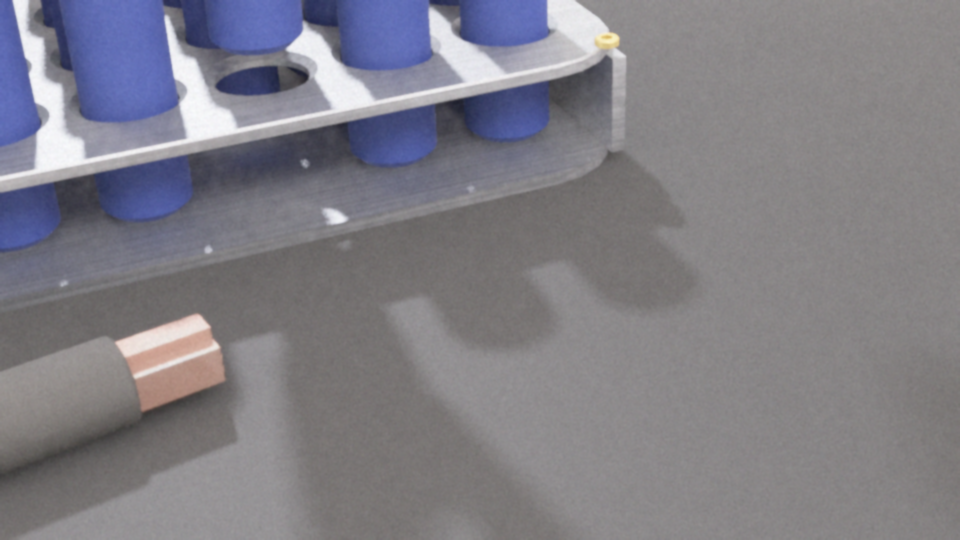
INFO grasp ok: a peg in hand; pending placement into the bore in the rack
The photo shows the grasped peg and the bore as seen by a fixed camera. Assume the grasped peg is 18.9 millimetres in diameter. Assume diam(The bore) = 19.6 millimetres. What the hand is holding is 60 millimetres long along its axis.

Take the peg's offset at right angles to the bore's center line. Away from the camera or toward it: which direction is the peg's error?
Away from the camera.
